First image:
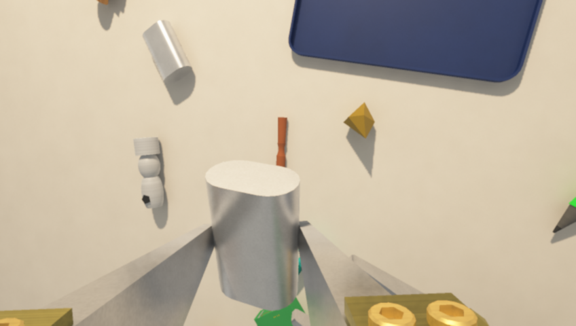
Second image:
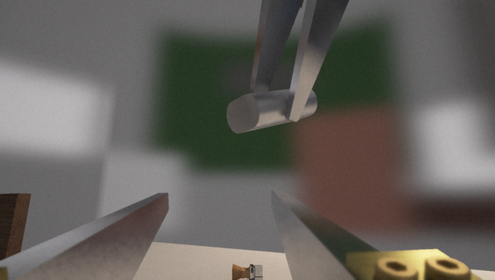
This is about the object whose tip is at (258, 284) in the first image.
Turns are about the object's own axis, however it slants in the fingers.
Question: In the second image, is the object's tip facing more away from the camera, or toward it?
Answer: toward

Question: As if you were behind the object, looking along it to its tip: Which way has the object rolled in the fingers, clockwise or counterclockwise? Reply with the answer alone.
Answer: clockwise
